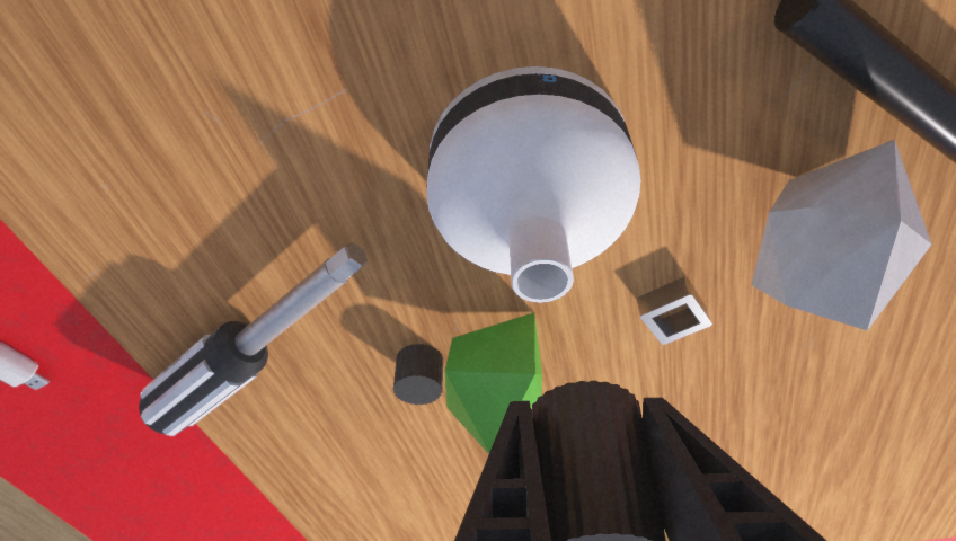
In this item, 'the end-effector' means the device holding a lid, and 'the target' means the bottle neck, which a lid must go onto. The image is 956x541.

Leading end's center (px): (584, 413)
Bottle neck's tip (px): (542, 282)
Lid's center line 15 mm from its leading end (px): (593, 486)
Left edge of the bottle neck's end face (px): (511, 285)
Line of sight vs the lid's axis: 57°
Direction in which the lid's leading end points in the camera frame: [0.00, -0.70, 0.71]
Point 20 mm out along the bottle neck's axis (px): (549, 347)
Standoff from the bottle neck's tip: 38.6 mm
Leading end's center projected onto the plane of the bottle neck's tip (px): (564, 272)
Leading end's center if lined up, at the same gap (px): (557, 422)
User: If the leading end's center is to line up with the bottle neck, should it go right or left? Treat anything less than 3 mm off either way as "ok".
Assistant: Left
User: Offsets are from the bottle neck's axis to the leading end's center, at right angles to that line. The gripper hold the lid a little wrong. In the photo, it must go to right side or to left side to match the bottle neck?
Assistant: Left side
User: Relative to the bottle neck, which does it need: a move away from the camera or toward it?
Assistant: away
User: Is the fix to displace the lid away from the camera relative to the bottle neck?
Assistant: Yes
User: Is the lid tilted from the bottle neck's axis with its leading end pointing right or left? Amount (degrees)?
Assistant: 1° right
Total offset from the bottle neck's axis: 5.7 mm
